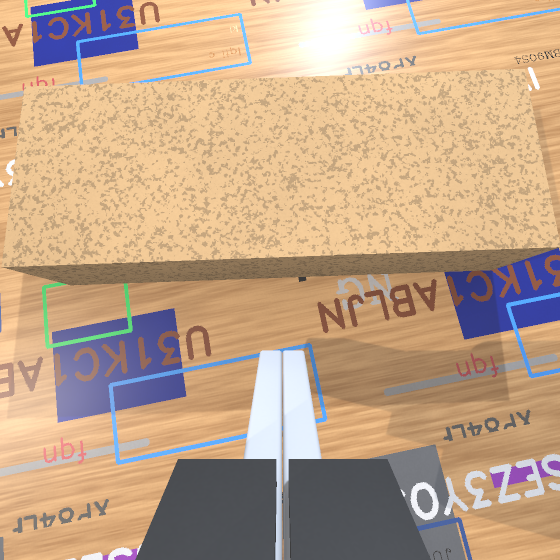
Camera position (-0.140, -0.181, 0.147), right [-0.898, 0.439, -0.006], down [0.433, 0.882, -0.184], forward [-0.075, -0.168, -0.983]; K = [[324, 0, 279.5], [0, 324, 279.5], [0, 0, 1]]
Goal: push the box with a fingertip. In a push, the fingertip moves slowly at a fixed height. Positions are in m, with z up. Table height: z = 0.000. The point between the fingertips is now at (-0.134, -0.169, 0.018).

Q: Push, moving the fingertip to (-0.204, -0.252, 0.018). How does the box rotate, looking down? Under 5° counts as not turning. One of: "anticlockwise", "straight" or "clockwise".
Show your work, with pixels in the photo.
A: The push goes from (282, 376) to (340, 129).
In the photo, it goes mostly up.
The center of mass is at (278, 186).
The push's line passes right of the center of mass.
Pushing up, right of the center of mass, turns it counterclockwise.
Answer: anticlockwise
